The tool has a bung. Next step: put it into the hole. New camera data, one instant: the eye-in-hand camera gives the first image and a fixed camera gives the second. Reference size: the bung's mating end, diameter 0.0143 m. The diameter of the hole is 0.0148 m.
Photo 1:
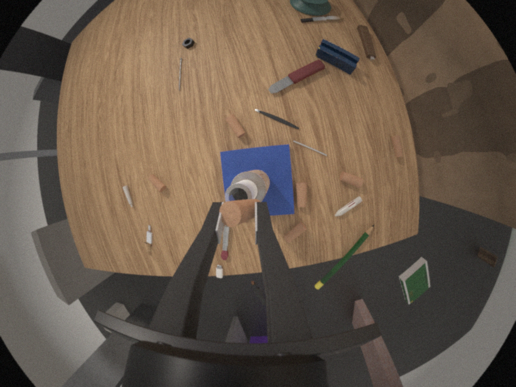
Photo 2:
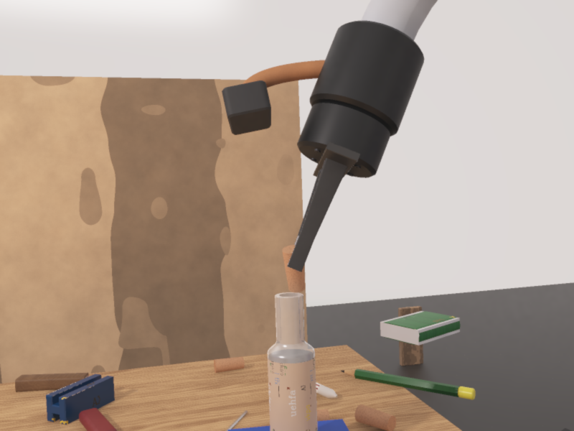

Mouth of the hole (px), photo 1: (238, 197)
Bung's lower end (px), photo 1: (255, 207)
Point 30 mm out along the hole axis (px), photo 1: (226, 206)
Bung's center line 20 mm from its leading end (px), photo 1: (241, 211)
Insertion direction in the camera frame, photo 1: [0.14, -0.17, 0.98]
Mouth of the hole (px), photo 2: (289, 294)
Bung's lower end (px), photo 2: (297, 288)
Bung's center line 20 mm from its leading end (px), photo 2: (294, 265)
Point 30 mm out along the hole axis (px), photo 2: (287, 255)
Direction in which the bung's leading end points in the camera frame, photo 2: [0.12, 0.93, 0.35]
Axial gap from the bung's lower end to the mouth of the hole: 0.0023 m
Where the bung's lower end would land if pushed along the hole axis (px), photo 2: (297, 291)
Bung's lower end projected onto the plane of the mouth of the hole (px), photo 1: (255, 207)
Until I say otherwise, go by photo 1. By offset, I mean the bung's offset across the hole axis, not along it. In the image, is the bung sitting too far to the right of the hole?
Yes
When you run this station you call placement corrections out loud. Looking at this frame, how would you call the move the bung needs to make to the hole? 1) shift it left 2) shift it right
1
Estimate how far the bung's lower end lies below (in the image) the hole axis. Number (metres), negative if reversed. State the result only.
0.0069
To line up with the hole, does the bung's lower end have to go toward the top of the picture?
Yes
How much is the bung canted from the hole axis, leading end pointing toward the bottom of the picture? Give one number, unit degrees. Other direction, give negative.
5.6
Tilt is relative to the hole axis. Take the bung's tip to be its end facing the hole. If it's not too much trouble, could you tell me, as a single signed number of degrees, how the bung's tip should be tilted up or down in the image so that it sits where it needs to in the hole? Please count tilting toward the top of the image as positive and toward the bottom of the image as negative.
+5.6°
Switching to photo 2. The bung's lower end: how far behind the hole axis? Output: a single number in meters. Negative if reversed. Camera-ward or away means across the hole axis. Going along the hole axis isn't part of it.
0.0135
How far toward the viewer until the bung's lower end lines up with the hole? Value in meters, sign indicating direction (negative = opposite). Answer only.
0.0135
